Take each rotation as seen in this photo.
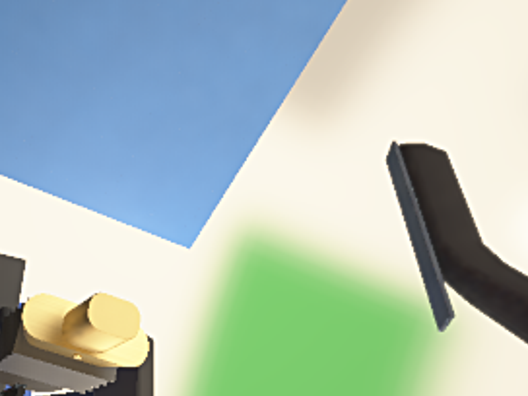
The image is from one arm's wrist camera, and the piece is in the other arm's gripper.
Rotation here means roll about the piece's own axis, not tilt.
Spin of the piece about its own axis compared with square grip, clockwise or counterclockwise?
clockwise

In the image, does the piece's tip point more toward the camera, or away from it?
toward
